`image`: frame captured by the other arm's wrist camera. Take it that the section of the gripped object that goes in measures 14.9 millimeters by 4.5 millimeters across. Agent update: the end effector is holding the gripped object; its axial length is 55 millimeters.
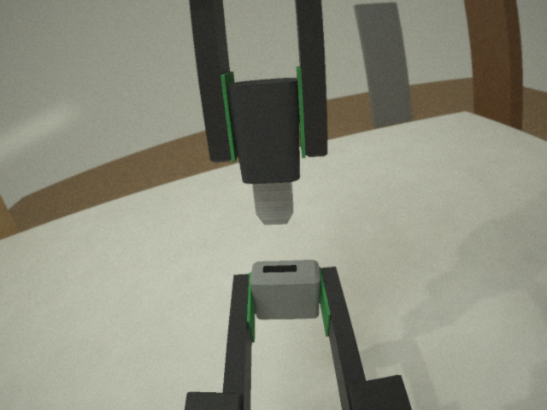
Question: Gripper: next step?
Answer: It's lined up and straight, so push it straight in.
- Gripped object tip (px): (275, 222)
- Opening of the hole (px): (279, 268)
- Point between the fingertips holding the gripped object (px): (269, 152)
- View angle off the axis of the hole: 49°
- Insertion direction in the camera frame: [0.08, 0.87, 0.48]
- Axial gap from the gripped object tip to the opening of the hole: 24.4 mm
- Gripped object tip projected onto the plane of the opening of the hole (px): (279, 268)
